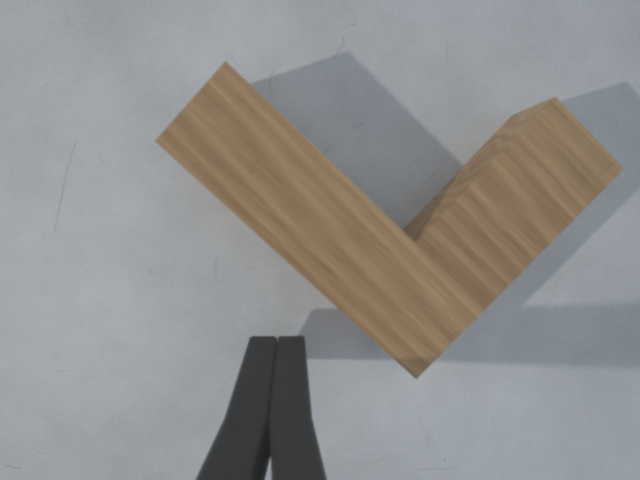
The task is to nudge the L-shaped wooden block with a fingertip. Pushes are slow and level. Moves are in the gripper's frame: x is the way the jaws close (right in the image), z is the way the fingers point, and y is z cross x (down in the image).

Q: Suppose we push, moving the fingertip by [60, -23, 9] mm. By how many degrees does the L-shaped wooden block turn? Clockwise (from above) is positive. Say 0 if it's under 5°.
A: -36

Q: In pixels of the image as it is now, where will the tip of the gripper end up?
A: [479, 271]

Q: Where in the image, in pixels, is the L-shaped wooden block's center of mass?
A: [386, 218]

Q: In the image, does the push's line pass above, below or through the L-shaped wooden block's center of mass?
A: Below it

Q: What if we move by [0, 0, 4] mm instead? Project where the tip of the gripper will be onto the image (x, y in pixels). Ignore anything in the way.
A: [279, 345]

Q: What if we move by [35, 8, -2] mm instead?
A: [394, 377]

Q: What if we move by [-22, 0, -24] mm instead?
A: [178, 432]
